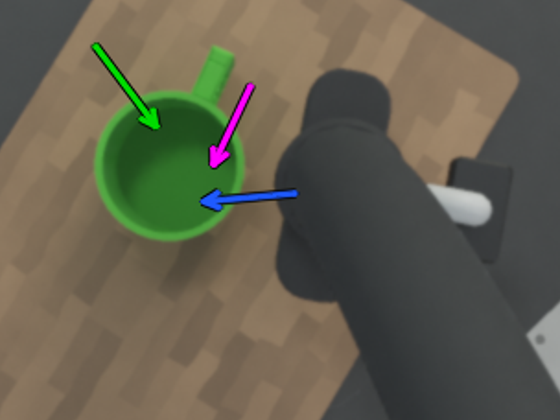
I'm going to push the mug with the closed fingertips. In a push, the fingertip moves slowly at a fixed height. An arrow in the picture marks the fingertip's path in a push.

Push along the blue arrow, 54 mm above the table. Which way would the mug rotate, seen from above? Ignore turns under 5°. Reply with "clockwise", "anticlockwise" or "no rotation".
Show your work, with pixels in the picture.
The push goes from [295, 193] to [203, 201].
In the picture, it goes mostly left.
The center of mass is at [179, 156].
The push's line passes below the center of mass.
Pushing left, below the center of mass, turns it clockwise.
Answer: clockwise
